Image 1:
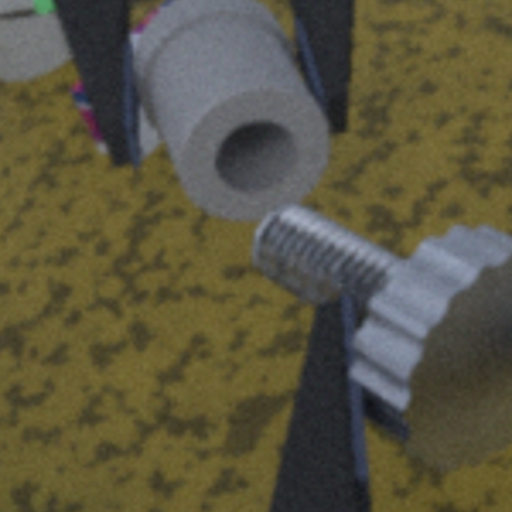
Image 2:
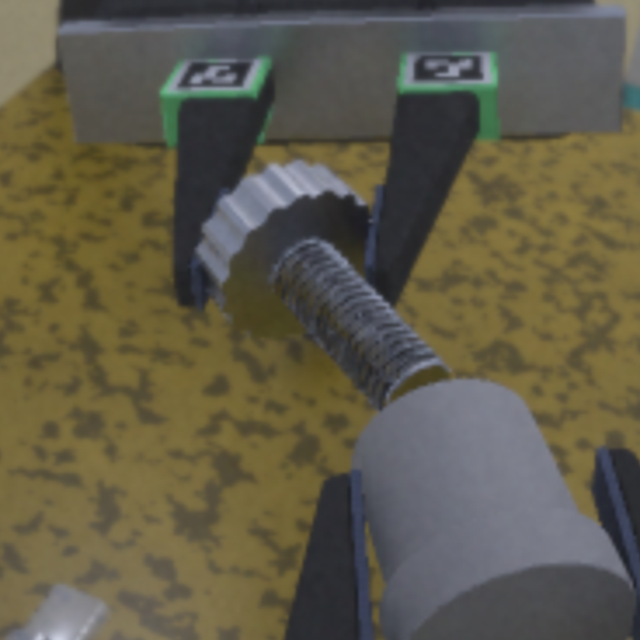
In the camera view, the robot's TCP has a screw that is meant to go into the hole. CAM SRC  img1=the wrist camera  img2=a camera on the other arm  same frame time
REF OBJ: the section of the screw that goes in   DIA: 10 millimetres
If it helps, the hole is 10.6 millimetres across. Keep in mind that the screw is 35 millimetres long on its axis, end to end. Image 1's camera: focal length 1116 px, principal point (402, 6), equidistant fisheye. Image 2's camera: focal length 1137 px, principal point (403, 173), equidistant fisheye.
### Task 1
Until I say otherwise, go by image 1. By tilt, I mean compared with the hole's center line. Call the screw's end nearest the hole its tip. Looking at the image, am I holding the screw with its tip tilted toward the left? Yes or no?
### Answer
Yes

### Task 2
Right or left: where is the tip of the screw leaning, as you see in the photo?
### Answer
left

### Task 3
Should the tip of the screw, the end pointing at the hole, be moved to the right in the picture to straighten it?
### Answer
Yes

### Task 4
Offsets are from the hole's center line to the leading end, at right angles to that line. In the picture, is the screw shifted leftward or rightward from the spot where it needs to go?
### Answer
It's shifted leftward.

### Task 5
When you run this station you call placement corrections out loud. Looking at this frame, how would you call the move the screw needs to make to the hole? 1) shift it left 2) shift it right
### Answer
2

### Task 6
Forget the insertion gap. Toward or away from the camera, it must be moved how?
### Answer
Toward the camera
